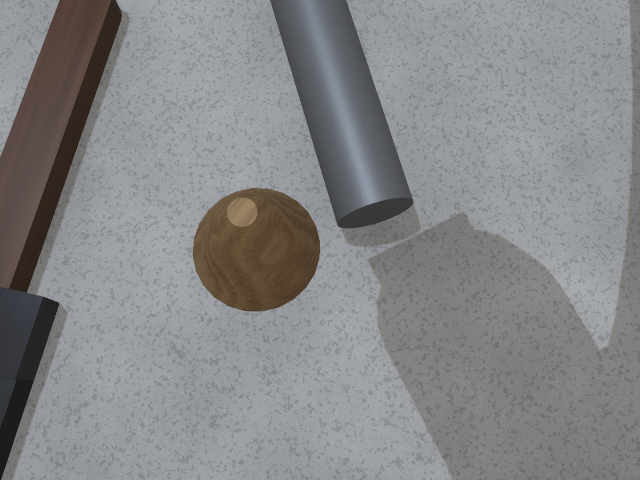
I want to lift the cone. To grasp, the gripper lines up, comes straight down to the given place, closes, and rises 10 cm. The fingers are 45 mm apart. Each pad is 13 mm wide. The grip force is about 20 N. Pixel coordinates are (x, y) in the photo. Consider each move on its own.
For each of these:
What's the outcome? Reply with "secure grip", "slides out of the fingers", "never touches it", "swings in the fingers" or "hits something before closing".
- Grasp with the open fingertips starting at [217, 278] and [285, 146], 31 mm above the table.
secure grip
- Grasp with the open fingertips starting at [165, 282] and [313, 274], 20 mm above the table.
slides out of the fingers
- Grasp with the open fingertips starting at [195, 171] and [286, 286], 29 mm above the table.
secure grip
